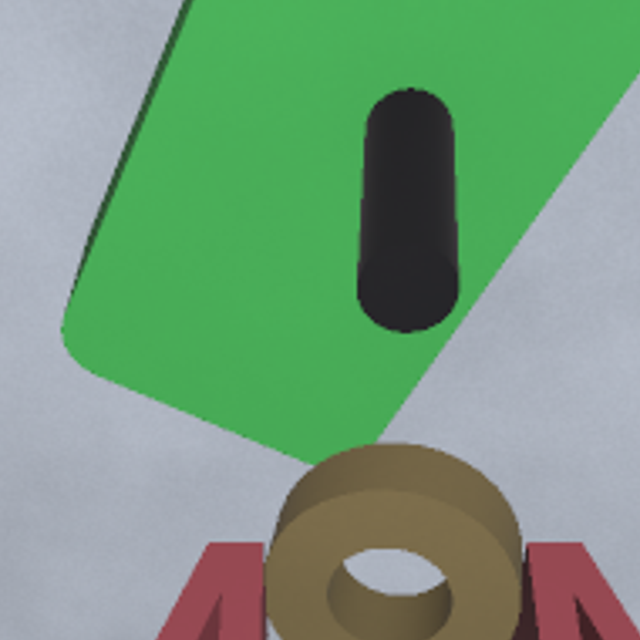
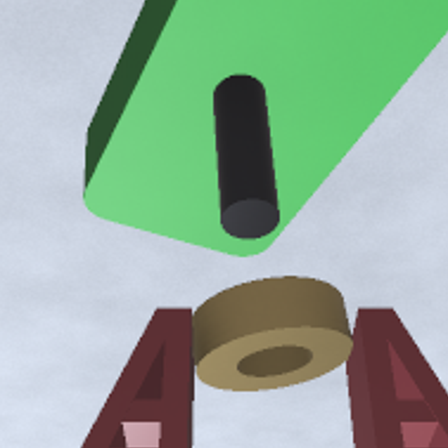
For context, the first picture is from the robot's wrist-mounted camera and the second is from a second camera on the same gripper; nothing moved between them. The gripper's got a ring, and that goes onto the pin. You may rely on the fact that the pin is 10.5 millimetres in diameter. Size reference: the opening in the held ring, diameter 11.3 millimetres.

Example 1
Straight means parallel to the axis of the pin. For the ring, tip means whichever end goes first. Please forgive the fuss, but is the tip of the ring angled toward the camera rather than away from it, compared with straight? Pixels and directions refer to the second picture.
Yes
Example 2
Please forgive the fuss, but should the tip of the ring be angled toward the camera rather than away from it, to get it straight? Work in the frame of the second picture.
No
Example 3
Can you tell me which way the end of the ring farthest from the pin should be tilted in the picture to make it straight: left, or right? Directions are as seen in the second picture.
Left
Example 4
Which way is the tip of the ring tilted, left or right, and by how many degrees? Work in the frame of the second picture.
Left, 4 degrees
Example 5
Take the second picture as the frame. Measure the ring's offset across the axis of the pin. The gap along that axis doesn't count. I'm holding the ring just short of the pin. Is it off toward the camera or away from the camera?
It's off toward the camera.
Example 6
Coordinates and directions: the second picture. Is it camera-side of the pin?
Yes.
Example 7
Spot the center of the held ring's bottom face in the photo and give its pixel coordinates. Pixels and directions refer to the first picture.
(397, 547)
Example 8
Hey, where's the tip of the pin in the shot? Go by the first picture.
(407, 289)
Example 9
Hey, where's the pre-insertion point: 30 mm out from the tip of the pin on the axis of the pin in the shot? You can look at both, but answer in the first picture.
(406, 490)
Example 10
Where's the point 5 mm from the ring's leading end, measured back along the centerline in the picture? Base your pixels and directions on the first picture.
(392, 580)
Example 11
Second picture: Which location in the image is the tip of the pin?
(250, 220)
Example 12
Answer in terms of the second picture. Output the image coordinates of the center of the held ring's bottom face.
(266, 313)
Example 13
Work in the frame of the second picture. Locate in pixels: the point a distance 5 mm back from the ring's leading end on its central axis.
(271, 344)
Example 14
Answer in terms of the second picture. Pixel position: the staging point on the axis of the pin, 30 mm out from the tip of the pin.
(263, 364)
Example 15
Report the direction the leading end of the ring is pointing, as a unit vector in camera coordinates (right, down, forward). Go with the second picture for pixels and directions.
[-0.14, -0.93, 0.35]
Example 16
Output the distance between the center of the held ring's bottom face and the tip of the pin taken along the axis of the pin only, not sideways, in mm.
27.2
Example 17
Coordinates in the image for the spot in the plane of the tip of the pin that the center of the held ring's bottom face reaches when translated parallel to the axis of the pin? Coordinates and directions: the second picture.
(253, 180)
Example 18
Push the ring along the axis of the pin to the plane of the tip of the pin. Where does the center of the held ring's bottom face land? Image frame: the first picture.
(400, 368)
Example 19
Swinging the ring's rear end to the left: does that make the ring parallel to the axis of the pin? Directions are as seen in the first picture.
No
